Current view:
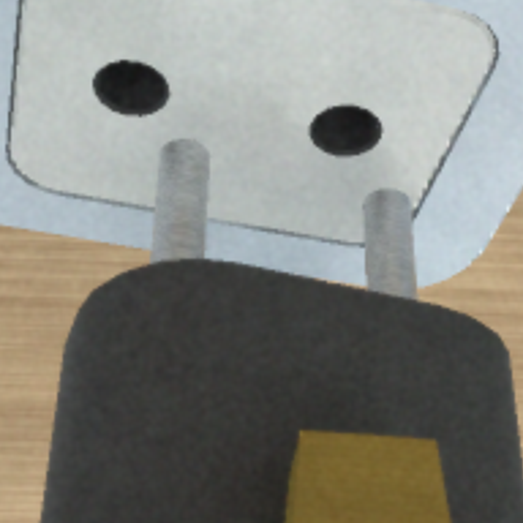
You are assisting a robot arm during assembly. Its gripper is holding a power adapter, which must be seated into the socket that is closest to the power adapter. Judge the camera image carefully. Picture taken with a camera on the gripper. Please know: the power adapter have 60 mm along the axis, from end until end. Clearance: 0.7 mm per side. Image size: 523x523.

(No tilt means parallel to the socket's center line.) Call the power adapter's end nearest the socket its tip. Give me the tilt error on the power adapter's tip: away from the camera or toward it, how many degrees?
Toward the camera, 2°

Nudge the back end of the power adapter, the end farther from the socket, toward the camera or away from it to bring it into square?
Toward the camera

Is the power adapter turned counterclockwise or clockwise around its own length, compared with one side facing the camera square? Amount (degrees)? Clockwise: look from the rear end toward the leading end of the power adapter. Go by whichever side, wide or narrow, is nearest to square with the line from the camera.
clockwise, 19 deg

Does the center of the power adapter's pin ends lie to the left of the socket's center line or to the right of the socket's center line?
right

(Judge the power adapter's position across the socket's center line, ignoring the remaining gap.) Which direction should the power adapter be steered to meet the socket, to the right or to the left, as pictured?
It should be steered to the left.

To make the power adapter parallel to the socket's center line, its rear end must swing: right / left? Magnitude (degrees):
left, 1 deg

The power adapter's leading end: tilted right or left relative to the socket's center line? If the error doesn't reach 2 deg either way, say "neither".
neither

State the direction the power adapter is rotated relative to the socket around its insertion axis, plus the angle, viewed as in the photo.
clockwise, 6°

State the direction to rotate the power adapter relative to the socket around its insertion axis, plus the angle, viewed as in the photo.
counterclockwise, 6°

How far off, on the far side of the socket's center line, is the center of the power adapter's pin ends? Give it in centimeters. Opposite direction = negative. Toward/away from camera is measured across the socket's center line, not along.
0.51
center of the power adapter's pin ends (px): (288, 176)
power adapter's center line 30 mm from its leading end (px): (286, 487)
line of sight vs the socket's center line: 45 deg
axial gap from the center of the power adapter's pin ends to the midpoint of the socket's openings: 0.28 cm
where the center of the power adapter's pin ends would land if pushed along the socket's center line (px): (289, 153)
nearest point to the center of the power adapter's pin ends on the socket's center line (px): (239, 134)
